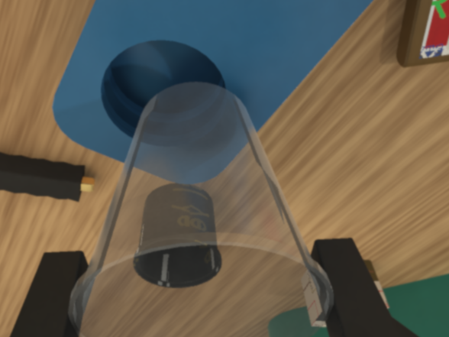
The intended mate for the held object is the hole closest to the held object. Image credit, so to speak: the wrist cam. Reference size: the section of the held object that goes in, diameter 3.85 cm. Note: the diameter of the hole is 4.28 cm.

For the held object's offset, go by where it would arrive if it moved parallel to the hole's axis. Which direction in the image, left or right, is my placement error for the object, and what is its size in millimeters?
Right, 11 mm
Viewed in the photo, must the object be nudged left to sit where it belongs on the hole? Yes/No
Yes
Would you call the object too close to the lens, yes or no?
No
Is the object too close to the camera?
No.
